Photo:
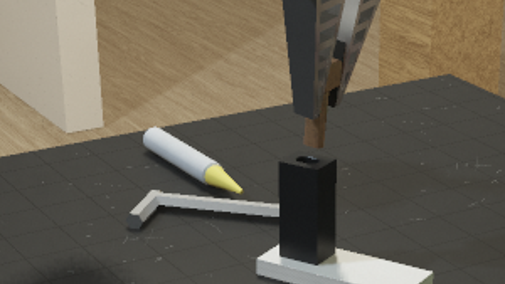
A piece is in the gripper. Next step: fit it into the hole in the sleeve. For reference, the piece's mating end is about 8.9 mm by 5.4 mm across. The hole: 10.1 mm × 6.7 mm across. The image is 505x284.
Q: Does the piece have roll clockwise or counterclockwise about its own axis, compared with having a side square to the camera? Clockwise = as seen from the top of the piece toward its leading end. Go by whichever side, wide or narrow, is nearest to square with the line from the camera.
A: Clockwise
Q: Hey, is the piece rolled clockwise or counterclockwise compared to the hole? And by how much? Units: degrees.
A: Hard to tell from this view: somewhere between 15 deg clockwise and 22 deg counterclockwise. I'd look again from closer, or from another side.
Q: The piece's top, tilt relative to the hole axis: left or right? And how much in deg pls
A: 5 deg right
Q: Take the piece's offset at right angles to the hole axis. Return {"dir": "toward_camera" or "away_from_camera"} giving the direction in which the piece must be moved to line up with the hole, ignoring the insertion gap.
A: {"dir": "toward_camera"}
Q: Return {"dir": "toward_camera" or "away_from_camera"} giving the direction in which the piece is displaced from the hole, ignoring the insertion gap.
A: {"dir": "away_from_camera"}
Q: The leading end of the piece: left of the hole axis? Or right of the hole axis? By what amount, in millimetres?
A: 2.5 mm right
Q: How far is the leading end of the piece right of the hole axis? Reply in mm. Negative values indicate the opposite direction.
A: 2.5
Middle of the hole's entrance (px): [307, 160]
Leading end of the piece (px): [313, 144]
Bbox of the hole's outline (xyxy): [296, 156, 319, 163]
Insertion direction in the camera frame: [-0.01, 0.87, 0.50]
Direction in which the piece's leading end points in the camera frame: [-0.09, 0.84, 0.53]
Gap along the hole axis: 5.4 mm
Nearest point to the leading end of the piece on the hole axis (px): [307, 147]
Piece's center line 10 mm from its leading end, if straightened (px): [313, 121]
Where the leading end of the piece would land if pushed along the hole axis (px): [313, 157]
